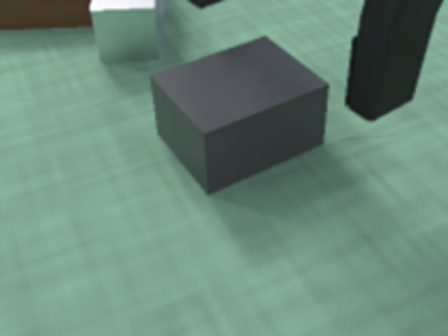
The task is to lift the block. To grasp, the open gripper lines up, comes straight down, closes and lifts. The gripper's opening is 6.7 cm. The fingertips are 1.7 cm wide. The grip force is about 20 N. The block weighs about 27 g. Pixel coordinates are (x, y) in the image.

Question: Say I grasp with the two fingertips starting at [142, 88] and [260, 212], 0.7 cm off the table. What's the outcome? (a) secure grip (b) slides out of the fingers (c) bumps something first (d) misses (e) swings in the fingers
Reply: a
